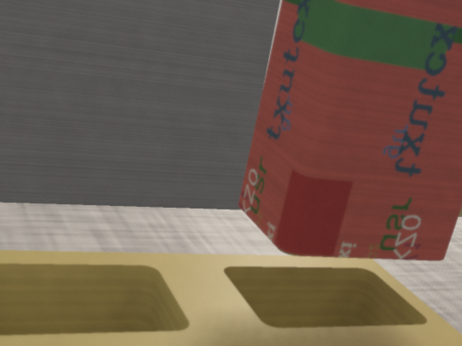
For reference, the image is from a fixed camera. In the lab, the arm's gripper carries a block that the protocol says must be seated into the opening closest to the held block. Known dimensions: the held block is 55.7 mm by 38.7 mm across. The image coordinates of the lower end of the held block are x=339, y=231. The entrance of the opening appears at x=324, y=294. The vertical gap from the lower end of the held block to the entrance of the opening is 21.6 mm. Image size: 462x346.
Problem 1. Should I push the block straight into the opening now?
Yes. It's lined up and straight, so guide it straight in.
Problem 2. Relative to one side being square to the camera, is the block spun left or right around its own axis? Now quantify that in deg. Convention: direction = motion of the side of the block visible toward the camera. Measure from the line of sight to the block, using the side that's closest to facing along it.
Right, 33°
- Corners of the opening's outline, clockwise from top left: x=219, y=266, x=368, y=267, x=433, y=324, x=266, y=328
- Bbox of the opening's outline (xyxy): [219, 266, 433, 328]
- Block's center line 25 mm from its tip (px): x=361, y=153
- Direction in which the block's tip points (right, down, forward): [-0.20, 0.90, 0.38]
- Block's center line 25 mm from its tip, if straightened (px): x=359, y=152
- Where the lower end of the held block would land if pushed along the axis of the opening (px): x=323, y=294
